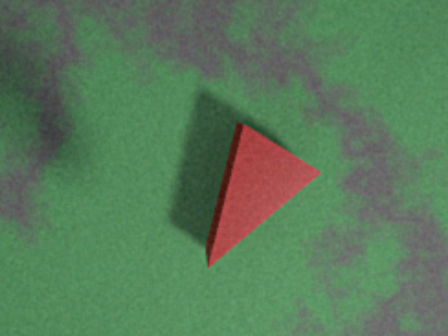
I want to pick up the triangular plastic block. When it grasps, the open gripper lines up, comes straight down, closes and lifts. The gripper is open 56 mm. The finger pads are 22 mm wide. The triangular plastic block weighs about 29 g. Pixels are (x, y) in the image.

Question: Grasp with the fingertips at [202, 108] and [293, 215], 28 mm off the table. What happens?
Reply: It's held firmly, and lifts cleanly.
